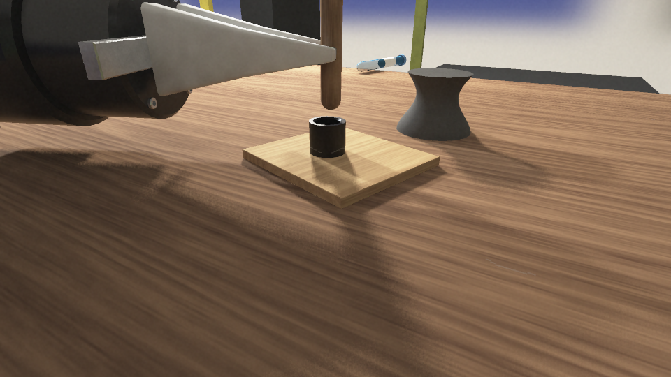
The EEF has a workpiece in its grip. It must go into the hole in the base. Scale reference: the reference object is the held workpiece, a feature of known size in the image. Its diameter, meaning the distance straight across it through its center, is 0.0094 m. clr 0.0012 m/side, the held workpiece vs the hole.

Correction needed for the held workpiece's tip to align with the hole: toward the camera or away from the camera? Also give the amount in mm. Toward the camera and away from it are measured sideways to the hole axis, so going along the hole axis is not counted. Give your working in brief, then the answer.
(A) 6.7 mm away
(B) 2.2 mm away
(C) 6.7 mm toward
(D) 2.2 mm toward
Tip at (330, 109), hole at (327, 120)
Gap along the axis ≈ 3.5 mm
Pushed straight in, it lands at (330, 117)
Its miss has a component of 3.8 px away from the camera
Scale that way ≈ 0.57 px/mm
Offset = 3.8 / 0.57 = 6.7 mm
=> C
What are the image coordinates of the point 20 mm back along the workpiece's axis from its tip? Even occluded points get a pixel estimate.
(331, 64)
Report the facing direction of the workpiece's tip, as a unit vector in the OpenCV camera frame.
[-0.02, 0.90, 0.44]
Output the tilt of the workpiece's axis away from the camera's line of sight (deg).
77 degrees
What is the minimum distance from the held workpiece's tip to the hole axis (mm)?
6.7 mm
